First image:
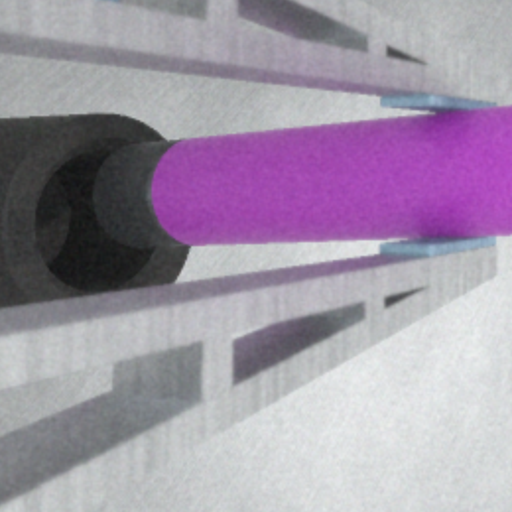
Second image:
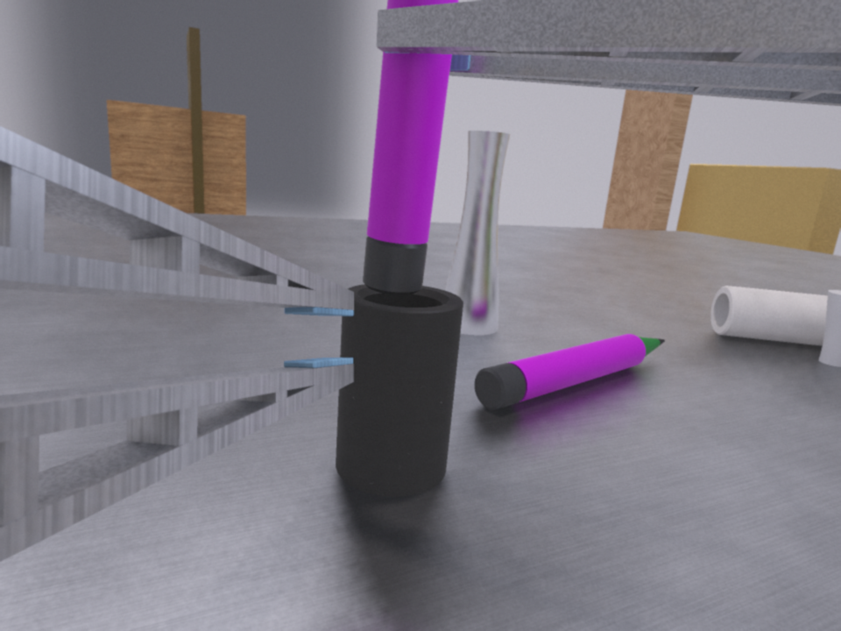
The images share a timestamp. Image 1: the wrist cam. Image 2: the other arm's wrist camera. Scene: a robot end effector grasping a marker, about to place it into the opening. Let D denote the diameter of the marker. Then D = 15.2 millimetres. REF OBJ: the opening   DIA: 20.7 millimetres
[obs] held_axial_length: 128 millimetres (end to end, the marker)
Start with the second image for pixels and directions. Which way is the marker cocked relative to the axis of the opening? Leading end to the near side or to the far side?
Far side
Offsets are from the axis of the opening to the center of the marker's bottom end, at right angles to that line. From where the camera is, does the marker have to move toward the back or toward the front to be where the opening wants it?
back
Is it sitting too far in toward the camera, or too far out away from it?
Too far in toward the camera
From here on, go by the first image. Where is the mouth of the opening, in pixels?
[111, 220]
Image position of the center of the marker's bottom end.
[137, 195]
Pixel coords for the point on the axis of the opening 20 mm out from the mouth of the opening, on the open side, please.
[216, 221]
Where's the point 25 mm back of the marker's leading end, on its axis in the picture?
[263, 187]
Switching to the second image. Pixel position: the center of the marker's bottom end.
[392, 287]
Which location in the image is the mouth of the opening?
[403, 295]
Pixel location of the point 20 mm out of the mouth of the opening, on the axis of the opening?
[409, 218]
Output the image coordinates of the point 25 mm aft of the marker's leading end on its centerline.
[403, 186]
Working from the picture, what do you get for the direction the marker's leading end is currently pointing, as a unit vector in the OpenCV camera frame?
[-0.12, 0.94, 0.32]
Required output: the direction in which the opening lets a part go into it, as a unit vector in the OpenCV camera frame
[-0.08, 0.96, 0.26]
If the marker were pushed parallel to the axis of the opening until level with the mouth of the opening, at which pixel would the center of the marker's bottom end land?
[391, 297]
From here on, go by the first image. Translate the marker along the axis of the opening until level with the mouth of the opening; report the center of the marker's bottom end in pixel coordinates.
[124, 195]
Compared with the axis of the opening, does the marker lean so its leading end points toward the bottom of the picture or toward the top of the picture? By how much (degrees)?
2° down
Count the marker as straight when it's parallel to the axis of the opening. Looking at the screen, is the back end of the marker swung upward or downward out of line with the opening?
upward
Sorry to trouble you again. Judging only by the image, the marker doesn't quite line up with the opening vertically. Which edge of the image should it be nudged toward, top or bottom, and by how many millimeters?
Bottom, 3.6 mm
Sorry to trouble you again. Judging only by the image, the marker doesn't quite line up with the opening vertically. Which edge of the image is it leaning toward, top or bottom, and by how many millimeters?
Top, 3.6 mm
